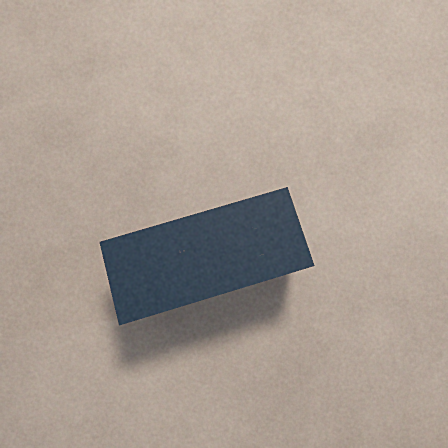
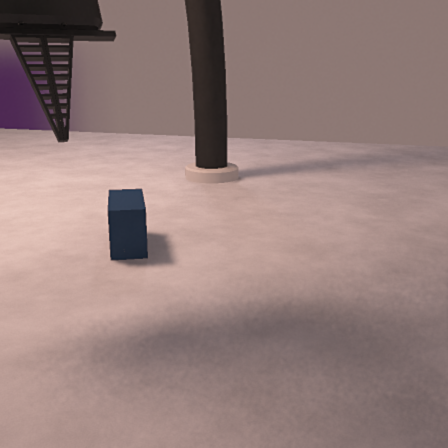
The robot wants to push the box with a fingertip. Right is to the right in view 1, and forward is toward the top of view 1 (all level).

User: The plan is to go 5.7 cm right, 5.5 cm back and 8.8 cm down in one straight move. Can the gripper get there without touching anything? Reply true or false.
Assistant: true
